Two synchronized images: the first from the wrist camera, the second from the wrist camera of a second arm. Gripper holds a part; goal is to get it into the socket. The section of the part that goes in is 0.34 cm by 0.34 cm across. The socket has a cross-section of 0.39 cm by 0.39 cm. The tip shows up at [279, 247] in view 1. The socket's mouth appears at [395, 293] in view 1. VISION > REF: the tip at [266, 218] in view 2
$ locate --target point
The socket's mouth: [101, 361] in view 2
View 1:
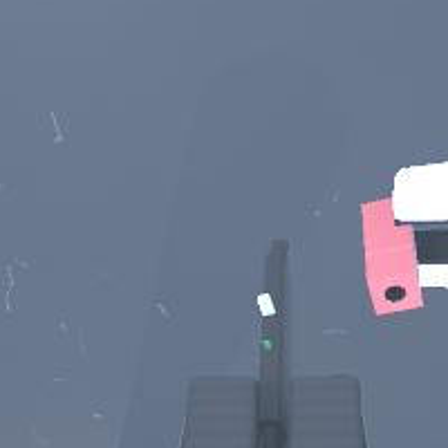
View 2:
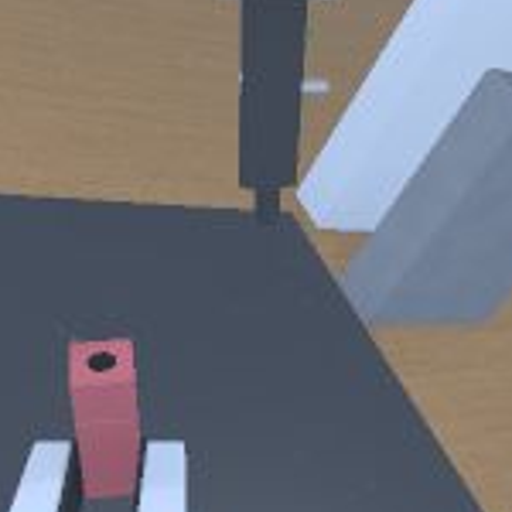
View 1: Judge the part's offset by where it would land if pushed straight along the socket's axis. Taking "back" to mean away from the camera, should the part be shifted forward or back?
back
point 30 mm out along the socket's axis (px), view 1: [407, 414]
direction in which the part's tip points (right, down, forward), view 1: [0.09, -0.72, 0.69]
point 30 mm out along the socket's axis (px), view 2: [80, 173]
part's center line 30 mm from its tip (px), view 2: [273, 16]
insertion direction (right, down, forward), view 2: [-0.01, 0.75, 0.66]
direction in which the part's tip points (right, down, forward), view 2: [-0.01, 0.75, 0.66]
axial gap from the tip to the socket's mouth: 11.7 mm
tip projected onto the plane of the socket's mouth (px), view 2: [263, 282]
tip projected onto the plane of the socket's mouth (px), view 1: [280, 205]
